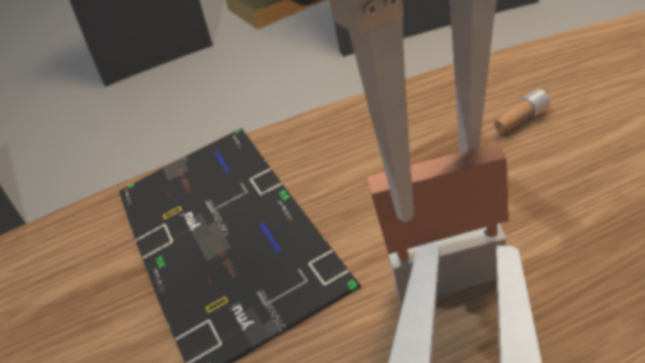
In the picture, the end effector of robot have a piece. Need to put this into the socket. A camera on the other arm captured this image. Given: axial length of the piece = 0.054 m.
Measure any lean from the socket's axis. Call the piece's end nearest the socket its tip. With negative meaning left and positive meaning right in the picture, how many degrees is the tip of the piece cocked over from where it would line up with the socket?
3°
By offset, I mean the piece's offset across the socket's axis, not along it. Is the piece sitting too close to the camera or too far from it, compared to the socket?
Too close
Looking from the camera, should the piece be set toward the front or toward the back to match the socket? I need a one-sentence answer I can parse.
It should be set toward the back.
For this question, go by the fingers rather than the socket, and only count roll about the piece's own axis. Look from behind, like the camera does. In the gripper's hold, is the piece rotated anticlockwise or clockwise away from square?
It's rotated clockwise by 27 degrees.
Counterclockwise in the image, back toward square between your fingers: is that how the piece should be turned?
Yes
